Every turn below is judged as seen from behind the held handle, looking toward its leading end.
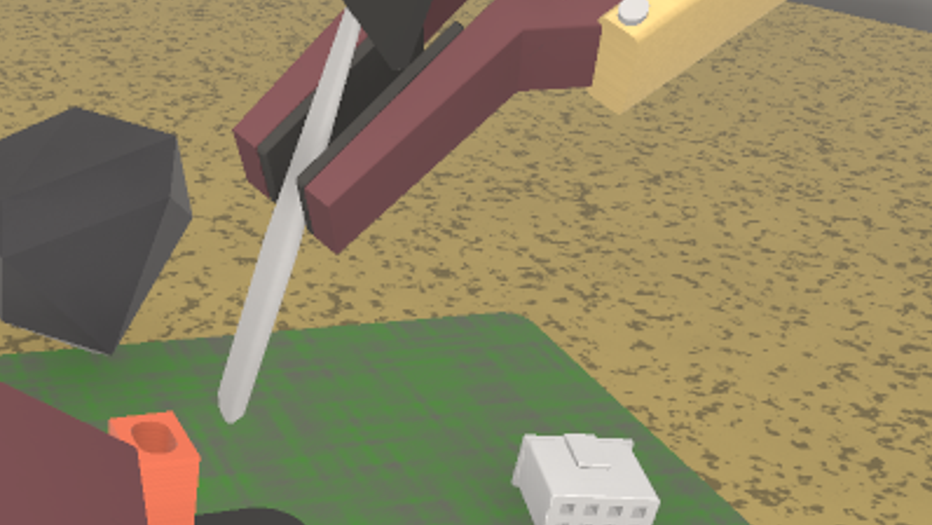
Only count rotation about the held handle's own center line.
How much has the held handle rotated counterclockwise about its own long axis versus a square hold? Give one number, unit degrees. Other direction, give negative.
-21.1
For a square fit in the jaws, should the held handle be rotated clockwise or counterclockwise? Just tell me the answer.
Counterclockwise
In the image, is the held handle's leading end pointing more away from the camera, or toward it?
Away
